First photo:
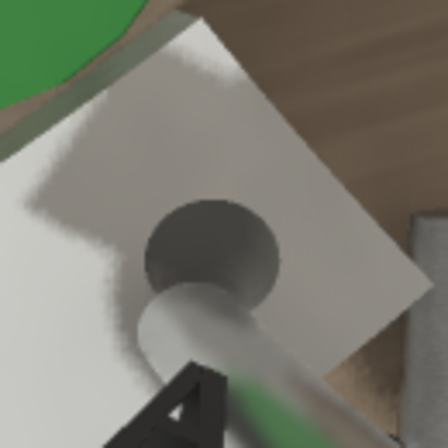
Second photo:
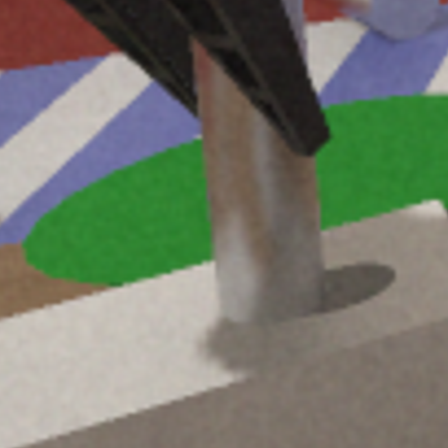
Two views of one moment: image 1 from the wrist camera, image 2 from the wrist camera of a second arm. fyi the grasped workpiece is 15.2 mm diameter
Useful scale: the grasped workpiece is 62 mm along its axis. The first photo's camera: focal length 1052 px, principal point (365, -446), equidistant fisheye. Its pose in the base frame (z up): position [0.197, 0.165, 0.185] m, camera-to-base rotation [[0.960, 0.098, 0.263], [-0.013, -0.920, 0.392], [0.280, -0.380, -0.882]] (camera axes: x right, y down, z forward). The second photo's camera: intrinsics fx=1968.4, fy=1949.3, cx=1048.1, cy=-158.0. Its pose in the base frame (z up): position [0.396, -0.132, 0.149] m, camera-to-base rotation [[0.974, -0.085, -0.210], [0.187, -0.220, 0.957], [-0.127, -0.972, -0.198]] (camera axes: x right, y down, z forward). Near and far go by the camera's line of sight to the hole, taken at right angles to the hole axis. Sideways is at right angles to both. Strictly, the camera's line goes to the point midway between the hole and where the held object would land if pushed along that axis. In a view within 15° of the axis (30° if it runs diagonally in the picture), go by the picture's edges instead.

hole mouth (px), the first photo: (212, 261)
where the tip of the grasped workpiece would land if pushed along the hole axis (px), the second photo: (277, 317)
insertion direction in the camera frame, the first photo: [-0.28, 0.38, 0.88]
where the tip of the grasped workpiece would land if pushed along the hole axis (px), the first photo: (187, 321)
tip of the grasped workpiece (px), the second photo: (272, 296)
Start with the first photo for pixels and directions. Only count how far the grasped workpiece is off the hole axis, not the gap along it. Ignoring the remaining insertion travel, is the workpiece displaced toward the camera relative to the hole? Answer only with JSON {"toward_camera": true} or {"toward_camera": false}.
{"toward_camera": false}
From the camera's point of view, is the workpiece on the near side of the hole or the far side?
The far side.
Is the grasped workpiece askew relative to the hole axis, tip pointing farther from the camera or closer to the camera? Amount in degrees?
closer, 11°
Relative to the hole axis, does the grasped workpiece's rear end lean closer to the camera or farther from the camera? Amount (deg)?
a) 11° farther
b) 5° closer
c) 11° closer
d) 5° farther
a
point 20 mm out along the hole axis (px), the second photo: (306, 169)
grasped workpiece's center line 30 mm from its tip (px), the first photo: (281, 427)
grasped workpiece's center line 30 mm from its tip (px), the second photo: (256, 120)
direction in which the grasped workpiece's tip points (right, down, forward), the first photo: [-0.47, 0.25, 0.85]
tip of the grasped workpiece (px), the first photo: (191, 329)
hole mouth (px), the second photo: (332, 289)
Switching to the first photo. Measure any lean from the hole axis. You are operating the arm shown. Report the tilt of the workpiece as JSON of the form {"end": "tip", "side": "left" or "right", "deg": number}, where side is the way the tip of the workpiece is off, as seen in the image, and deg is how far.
{"end": "tip", "side": "left", "deg": 9}
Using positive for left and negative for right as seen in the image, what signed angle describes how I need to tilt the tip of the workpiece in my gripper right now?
-9°
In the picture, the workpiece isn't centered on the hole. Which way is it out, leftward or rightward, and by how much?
Leftward, 7 mm
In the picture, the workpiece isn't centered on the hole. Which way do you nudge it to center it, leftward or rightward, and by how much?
Rightward, 7 mm
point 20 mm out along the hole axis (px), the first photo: (237, 302)
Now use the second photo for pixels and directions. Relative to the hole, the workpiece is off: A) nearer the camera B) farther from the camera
A
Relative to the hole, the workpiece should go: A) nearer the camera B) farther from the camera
B
